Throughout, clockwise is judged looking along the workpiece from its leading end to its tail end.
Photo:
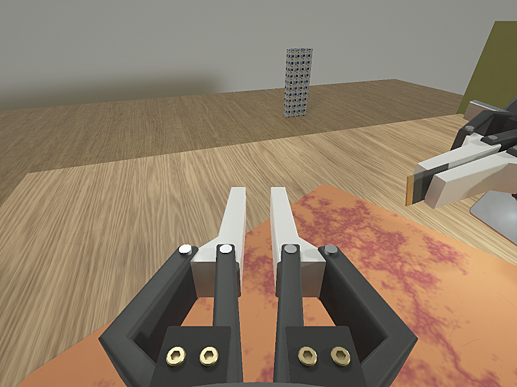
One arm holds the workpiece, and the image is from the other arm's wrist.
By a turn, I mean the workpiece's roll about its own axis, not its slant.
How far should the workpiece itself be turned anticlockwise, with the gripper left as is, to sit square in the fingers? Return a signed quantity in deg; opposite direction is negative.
-15
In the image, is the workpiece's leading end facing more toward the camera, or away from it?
Toward
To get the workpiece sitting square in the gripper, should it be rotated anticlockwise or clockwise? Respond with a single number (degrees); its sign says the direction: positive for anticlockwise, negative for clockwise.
-15
